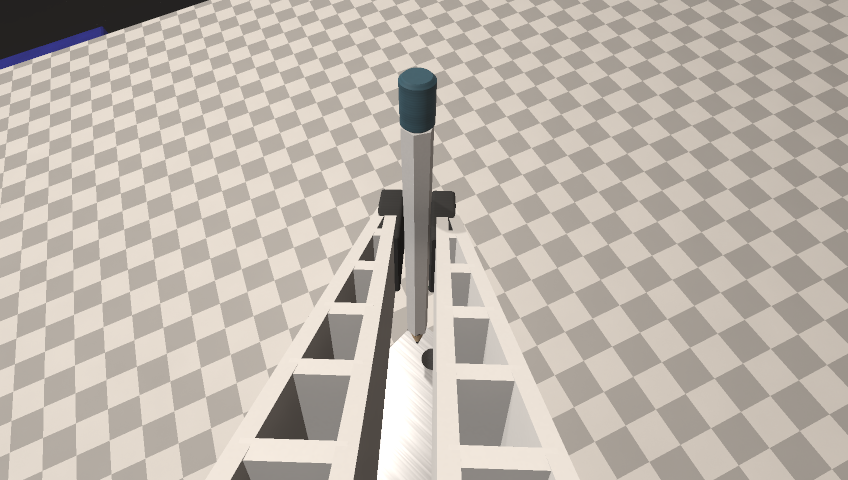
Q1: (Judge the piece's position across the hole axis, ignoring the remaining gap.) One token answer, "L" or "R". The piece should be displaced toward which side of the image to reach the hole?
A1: R
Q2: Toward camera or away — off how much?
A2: 2 mm away from the camera.
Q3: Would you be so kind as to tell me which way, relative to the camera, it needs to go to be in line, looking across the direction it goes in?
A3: Toward the camera
